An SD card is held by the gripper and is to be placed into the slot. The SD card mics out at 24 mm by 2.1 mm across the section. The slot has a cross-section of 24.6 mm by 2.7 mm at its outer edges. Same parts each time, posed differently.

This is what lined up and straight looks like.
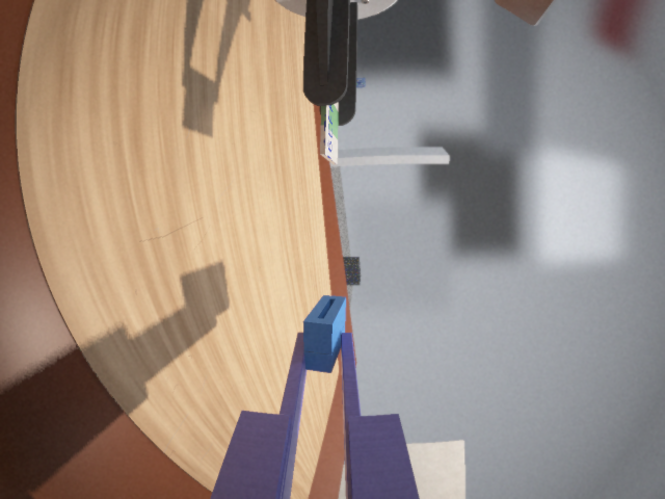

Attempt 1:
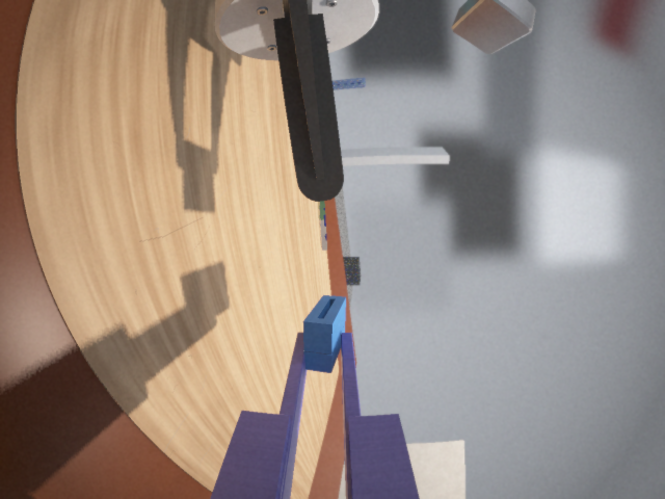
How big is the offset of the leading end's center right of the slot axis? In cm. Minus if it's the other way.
-0.2

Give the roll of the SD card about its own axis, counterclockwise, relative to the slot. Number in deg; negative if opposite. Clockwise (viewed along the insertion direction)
16

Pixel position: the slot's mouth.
[327, 307]

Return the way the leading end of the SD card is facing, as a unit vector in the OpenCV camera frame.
[0.05, 0.99, 0.14]

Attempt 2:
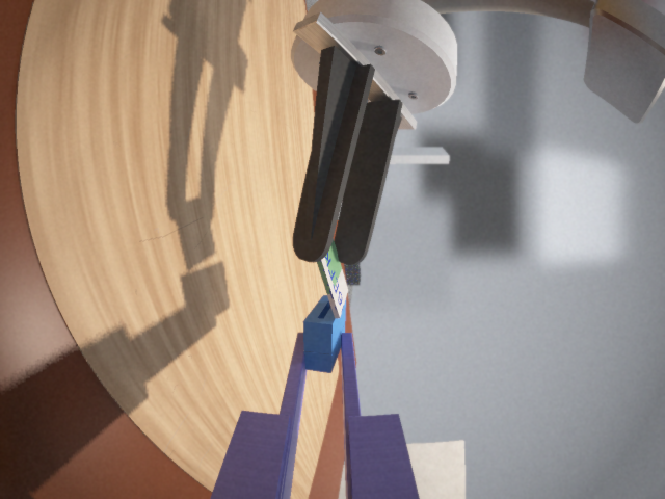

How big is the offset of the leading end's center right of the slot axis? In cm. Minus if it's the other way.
0.7

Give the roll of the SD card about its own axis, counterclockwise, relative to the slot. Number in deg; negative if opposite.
-1

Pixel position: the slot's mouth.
[327, 307]

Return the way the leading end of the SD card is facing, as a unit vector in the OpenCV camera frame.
[0.27, 0.92, 0.27]

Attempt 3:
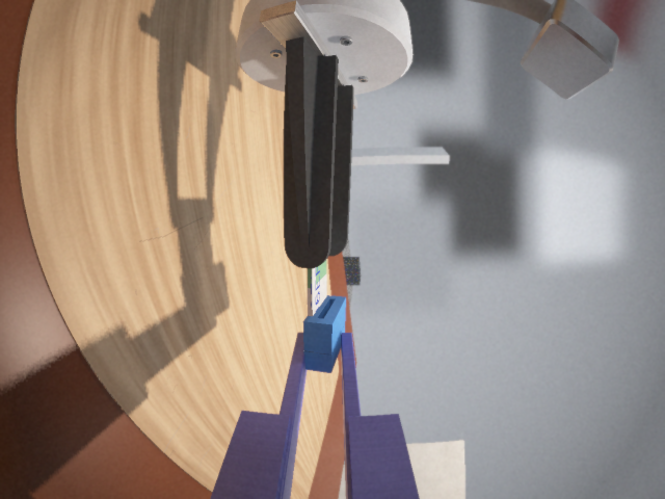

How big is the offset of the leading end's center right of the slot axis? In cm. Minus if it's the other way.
-0.4

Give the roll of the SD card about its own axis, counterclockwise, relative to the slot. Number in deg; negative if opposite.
0

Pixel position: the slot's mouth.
[327, 307]

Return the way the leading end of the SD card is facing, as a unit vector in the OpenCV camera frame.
[-0.02, 0.99, 0.15]

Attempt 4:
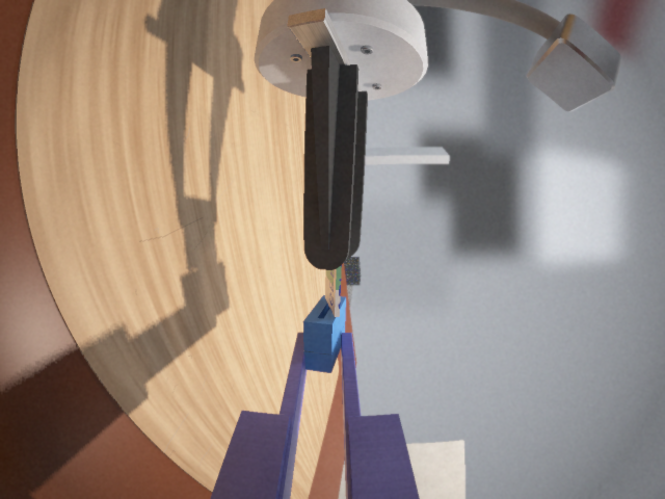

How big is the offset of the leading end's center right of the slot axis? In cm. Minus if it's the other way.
0.2

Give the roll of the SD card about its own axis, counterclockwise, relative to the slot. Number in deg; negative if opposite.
23

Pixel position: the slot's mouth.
[327, 307]

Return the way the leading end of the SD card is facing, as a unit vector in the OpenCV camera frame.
[-0.03, 0.99, 0.15]

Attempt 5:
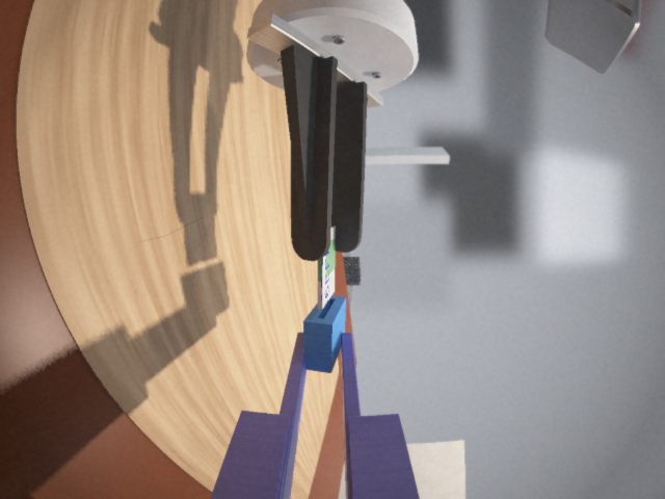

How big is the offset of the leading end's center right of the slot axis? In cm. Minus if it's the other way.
0.0

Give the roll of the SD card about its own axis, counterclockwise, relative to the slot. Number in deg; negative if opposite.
0

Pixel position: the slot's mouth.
[327, 307]

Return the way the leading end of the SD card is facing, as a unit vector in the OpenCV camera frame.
[-0.02, 0.99, 0.15]

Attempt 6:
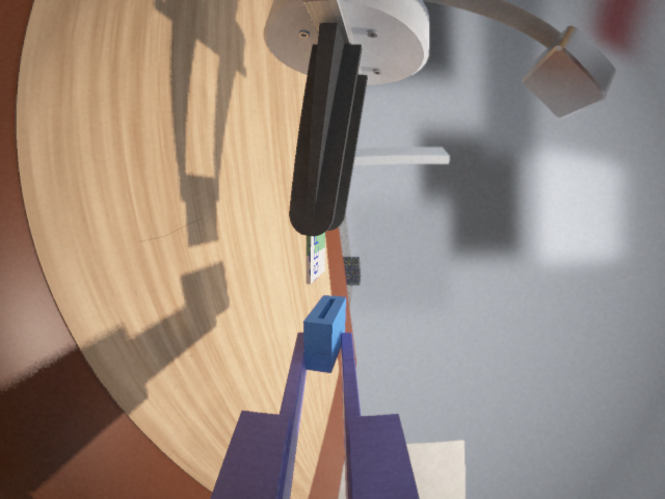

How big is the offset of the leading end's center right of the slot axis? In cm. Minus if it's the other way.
-0.5

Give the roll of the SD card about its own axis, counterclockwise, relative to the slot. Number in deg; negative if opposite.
0

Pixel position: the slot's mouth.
[327, 307]

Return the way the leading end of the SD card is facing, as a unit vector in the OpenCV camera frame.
[-0.02, 0.99, 0.14]

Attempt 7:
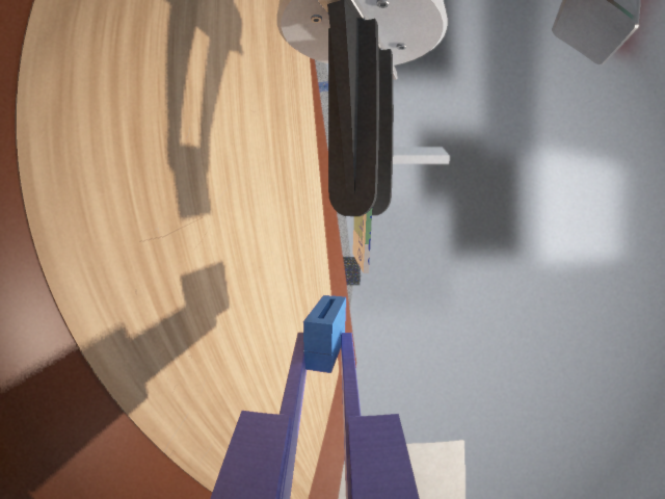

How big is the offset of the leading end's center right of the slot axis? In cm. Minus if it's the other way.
1.4

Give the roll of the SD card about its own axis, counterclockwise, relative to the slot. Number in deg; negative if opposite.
18

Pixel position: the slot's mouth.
[327, 307]

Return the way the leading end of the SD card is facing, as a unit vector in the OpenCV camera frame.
[-0.01, 0.96, 0.30]
